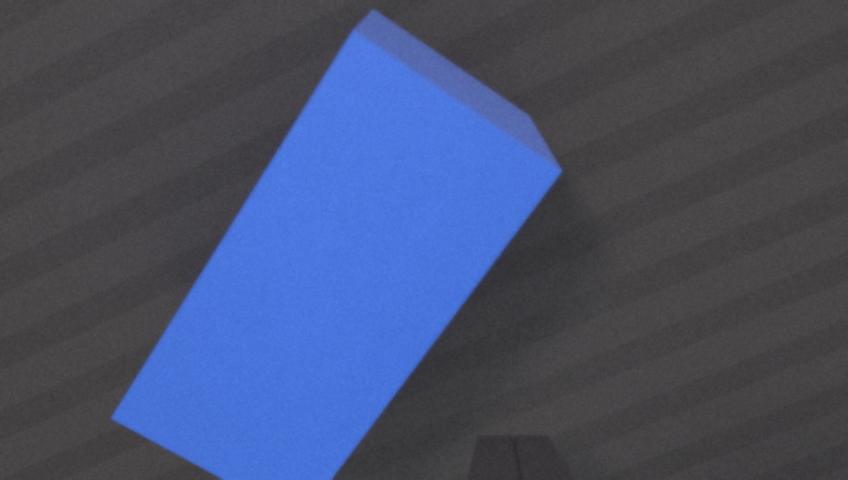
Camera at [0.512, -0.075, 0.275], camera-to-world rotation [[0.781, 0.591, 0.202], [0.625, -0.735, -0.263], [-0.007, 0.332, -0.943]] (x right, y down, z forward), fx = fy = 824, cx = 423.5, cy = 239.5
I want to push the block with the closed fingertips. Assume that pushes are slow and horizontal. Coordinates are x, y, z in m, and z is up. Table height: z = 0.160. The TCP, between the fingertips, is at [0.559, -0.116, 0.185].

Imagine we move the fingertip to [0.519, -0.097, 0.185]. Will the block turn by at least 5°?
Yes

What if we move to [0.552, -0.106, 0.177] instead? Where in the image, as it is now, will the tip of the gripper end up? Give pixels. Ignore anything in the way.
[516, 347]

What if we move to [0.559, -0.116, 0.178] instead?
[507, 426]

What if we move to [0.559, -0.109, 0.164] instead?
[528, 345]
